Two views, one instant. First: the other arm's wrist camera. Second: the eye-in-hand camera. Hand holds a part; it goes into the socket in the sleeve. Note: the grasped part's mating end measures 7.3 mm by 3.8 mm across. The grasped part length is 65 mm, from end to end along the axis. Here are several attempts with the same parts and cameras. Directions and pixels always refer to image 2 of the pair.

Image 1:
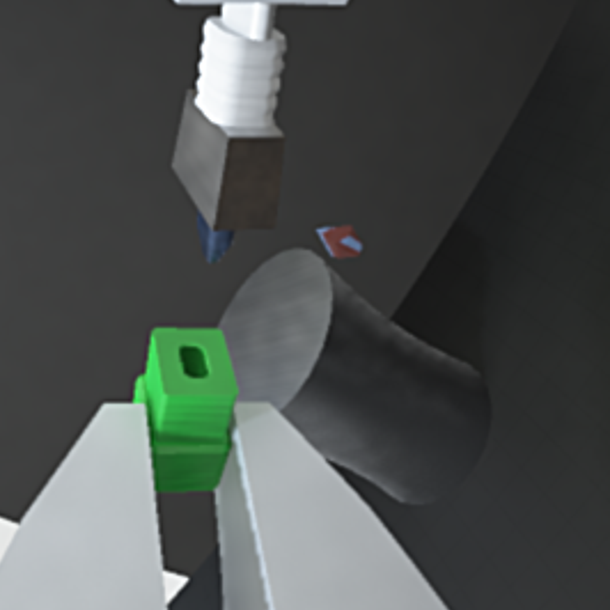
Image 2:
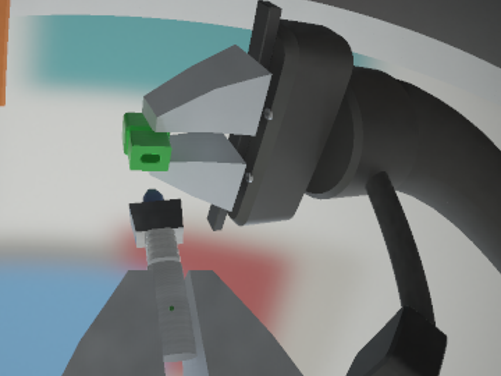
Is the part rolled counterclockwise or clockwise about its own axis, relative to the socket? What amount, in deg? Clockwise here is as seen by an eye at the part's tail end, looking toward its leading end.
Counterclockwise, 9 degrees

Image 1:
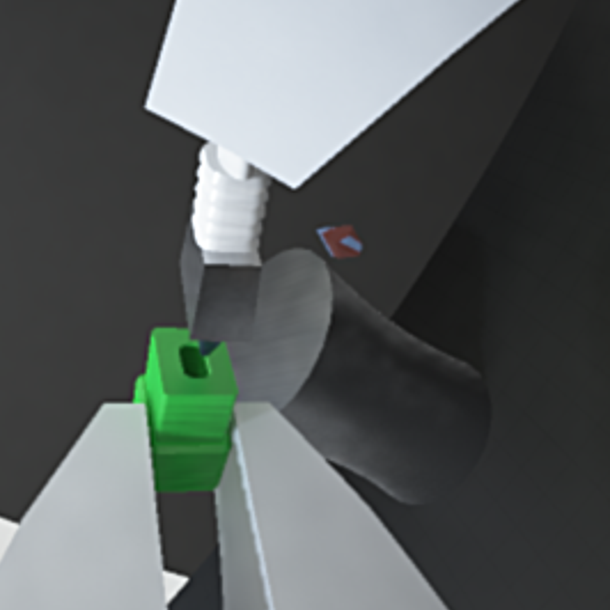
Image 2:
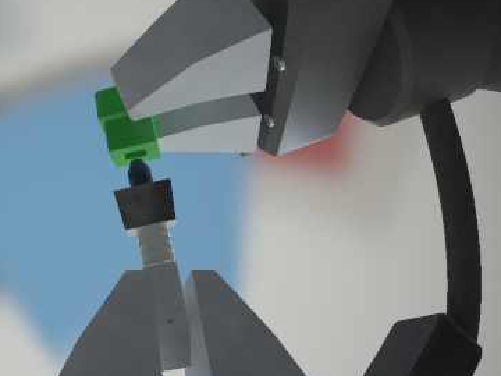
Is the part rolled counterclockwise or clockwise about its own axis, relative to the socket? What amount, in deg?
Clockwise, 4 degrees
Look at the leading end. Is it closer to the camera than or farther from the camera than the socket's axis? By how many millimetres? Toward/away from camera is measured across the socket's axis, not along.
Closer, 1.3 mm
